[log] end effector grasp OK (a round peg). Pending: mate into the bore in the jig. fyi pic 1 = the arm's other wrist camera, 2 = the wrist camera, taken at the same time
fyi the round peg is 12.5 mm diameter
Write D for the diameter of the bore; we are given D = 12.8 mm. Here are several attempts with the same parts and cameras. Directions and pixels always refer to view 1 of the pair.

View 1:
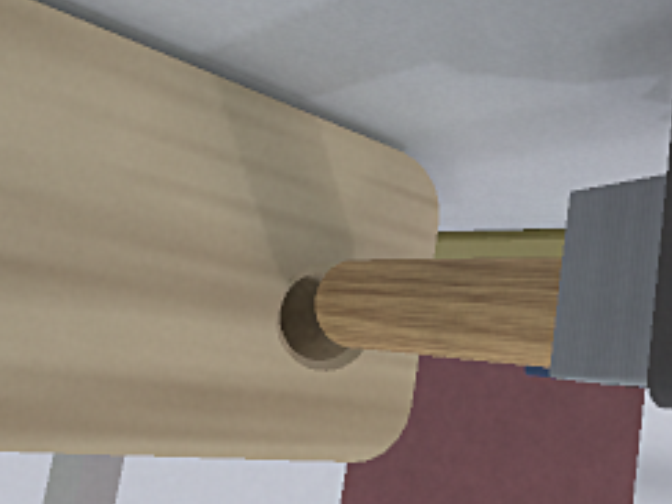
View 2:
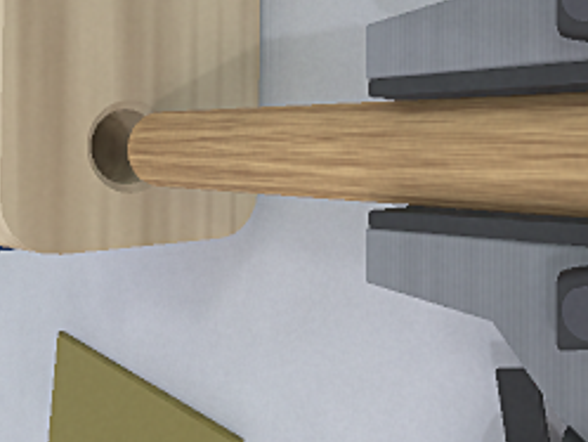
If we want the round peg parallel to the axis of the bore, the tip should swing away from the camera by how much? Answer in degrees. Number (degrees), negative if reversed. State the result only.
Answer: 0
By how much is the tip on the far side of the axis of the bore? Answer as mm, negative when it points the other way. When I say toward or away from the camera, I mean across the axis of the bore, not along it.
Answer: 0.7

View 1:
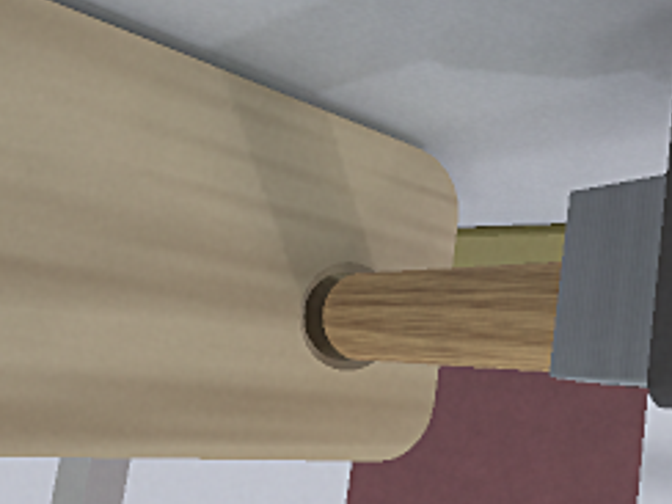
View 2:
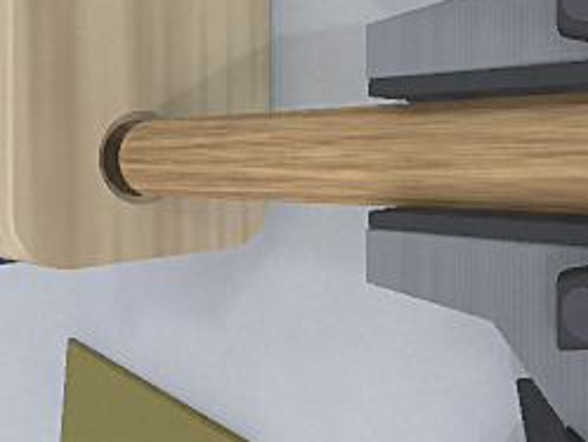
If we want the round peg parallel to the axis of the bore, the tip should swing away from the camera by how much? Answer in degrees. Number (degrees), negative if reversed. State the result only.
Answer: 0
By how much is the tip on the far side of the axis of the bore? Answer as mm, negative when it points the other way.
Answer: 0.0

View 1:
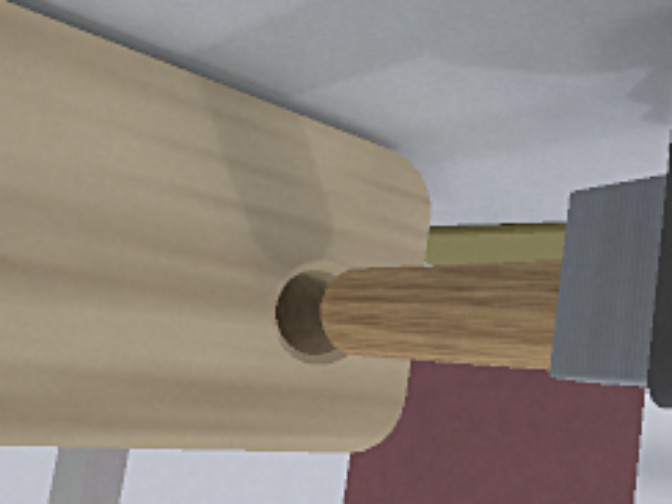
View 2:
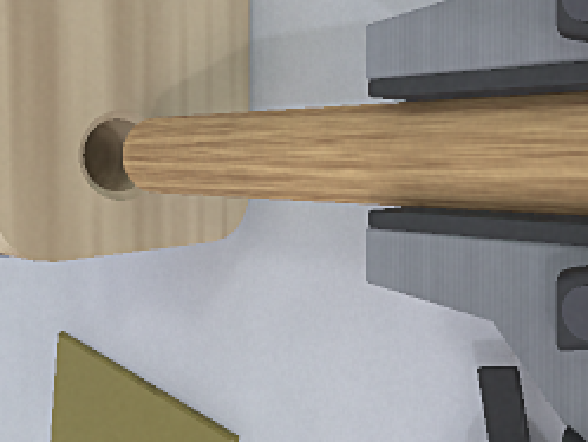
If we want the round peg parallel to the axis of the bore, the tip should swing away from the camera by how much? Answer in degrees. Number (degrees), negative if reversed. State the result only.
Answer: 0
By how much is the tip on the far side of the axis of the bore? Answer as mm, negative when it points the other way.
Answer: 0.0

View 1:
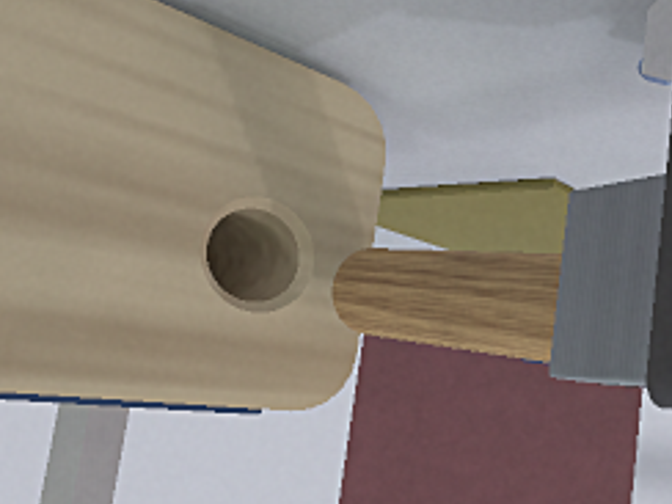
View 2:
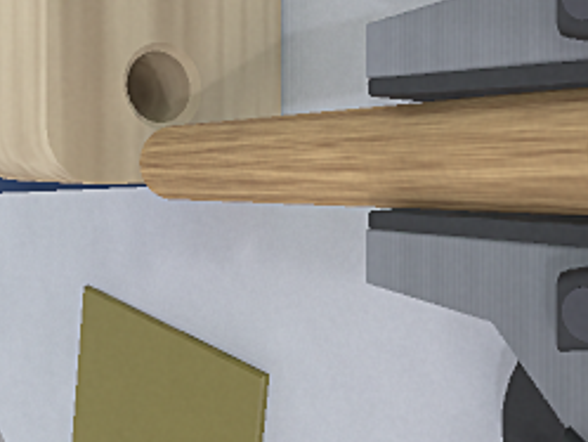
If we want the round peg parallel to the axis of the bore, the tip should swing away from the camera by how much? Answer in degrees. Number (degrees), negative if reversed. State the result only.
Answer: -2
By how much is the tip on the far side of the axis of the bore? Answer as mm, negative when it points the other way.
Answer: 12.4
